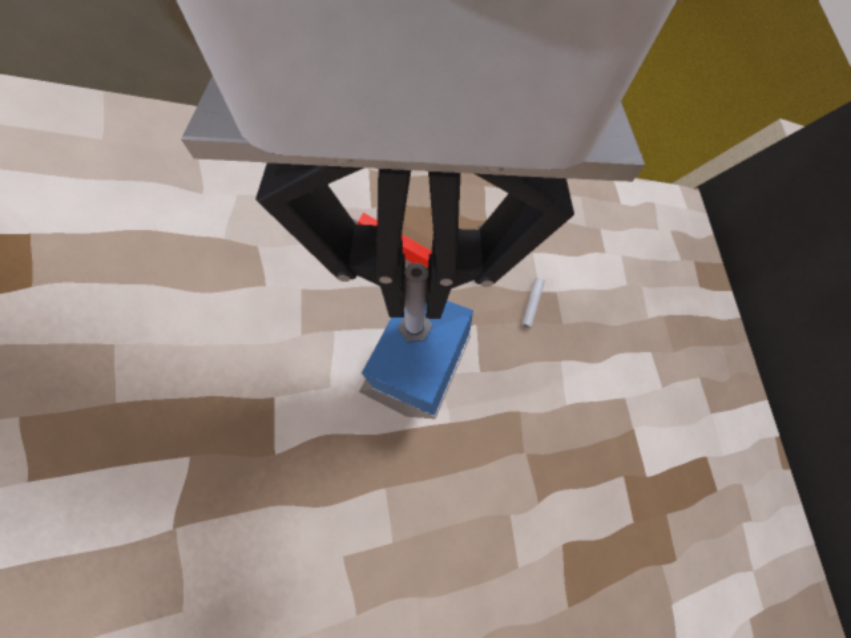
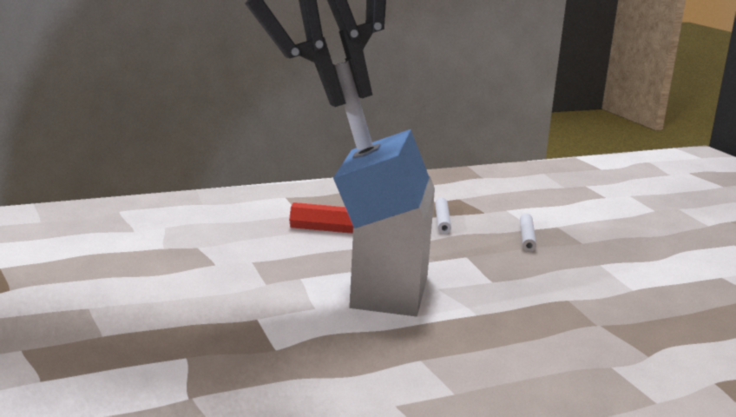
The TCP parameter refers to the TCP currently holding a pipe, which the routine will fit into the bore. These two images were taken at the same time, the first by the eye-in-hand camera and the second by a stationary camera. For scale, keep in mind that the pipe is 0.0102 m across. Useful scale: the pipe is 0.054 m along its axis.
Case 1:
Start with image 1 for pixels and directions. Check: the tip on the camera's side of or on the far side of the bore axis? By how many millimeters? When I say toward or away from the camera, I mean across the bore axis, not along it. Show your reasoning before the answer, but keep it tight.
Image 1: tip at (414, 325), bore at (415, 326)
Image 2: tip at (364, 146), bore at (366, 150)
Let g be the gap along the axis, d the offset away from image 1's camera, and s the offset to the right in image 1
s ≈ 0.0 mm
In image 1 it looks 0.9 mm out along the axis: 0.41 g + 0.91 d = 0.9
In image 2 it looks 2.2 mm out along the axis: 0.98 g + 0.19 d + 0.07 s = 2.2
Solving: g = 2.2 mm, d = 0.0 mm
Answer: 0.0 mm
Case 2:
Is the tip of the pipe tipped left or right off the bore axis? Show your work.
Tip at (414, 325)
50 mm back along its center line: (416, 277)
If it were straight, that would be at (404, 277)
The difference has a component of 11.5 px right
At about 2.32 px/mm, that's 11.5 / 2.32 = 5.0 mm
Its back end leans asin(5.0 / 50) = 6° that way, so its tip points left
Answer: left
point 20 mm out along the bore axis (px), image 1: (411, 310)
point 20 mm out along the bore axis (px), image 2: (354, 120)
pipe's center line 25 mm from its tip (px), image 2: (353, 108)
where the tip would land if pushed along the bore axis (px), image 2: (366, 150)
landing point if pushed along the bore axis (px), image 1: (415, 326)
